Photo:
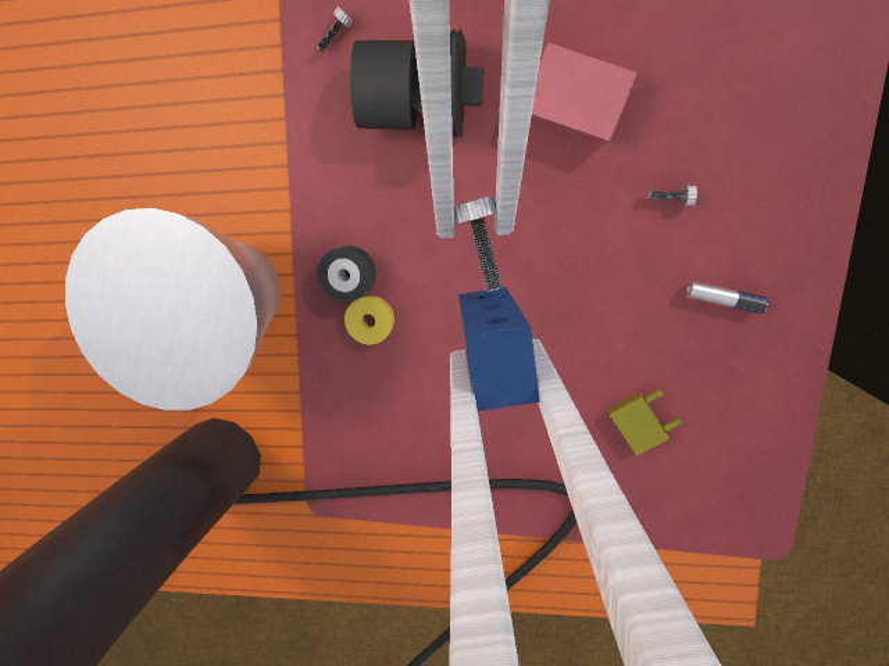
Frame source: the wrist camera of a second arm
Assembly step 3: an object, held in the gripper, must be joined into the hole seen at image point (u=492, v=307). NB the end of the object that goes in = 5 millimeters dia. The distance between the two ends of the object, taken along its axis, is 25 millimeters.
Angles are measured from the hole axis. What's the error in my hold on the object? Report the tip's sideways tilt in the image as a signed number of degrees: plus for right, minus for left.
6°
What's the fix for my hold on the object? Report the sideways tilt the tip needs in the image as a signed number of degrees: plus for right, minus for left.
-6°
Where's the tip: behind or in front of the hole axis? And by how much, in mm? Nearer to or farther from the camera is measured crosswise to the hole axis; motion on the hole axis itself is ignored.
behind, 11 mm
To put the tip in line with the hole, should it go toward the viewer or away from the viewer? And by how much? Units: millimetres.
toward, 11 mm
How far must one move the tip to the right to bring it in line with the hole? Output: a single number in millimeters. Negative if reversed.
-1
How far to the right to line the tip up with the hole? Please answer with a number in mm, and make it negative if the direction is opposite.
-1
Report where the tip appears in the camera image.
(494,288)
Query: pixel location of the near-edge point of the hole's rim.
(492,309)
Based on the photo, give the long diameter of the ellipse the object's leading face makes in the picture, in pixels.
17 px
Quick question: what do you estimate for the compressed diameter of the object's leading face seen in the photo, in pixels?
3 px
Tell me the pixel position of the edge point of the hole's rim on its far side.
(491,305)
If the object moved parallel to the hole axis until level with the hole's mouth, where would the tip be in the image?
(495,297)
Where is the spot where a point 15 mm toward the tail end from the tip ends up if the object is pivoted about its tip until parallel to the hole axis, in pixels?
(487,235)
